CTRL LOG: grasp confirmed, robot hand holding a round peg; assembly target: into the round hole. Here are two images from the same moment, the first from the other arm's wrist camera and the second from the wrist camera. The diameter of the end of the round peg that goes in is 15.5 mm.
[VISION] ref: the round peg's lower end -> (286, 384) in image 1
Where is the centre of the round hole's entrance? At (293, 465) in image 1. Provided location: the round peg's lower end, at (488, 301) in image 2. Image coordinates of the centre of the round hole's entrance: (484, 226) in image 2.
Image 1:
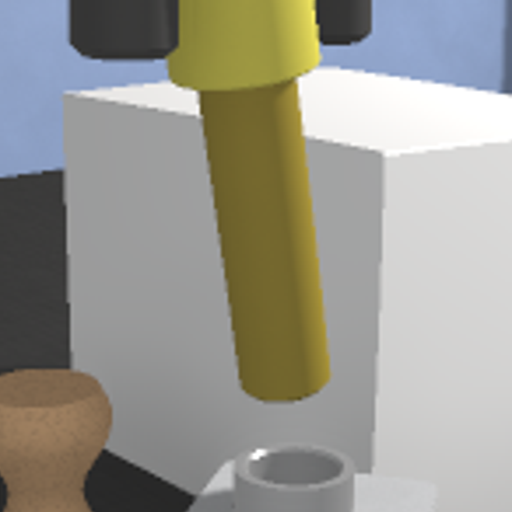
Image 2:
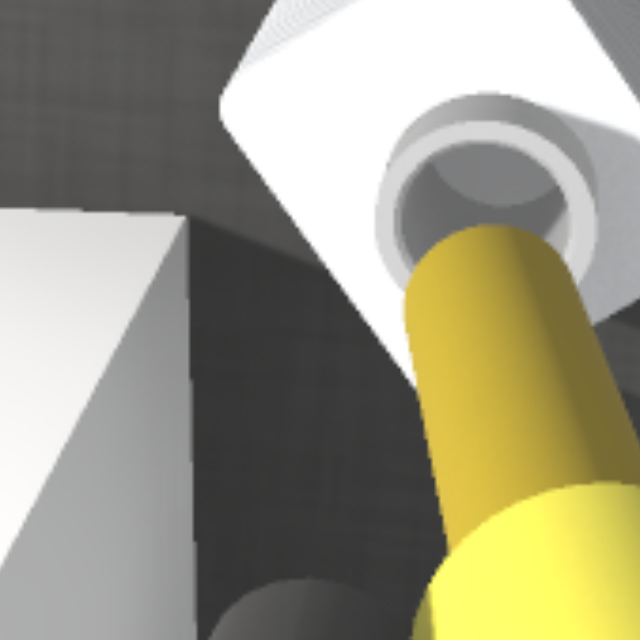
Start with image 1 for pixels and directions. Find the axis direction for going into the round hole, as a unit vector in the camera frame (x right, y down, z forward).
[0.02, 0.91, 0.41]

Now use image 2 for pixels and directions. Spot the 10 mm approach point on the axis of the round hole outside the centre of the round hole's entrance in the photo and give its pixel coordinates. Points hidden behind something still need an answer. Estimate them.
(477, 268)

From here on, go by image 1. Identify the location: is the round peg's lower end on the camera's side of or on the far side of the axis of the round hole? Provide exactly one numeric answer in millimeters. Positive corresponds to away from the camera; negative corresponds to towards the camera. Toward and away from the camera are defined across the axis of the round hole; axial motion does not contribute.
0

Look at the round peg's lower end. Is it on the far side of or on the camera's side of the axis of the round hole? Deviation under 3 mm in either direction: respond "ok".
ok

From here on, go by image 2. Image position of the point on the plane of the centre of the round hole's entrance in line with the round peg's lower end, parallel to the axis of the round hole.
(499, 235)

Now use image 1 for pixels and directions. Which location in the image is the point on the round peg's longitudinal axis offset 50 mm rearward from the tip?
(249, 101)

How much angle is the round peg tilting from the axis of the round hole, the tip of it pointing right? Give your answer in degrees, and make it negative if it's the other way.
7

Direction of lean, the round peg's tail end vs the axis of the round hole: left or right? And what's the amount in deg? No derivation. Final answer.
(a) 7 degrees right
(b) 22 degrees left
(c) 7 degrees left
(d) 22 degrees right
c

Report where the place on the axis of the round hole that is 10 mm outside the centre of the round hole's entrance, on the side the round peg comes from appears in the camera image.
(295, 411)

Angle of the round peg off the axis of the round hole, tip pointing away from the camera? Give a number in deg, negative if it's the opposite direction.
8

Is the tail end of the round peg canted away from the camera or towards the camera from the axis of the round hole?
Towards

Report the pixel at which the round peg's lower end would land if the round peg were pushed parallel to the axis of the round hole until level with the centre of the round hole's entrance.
(284, 465)

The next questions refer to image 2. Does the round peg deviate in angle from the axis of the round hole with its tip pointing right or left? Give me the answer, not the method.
Left

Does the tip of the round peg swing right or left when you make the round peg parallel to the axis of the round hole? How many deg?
Right, 10 degrees
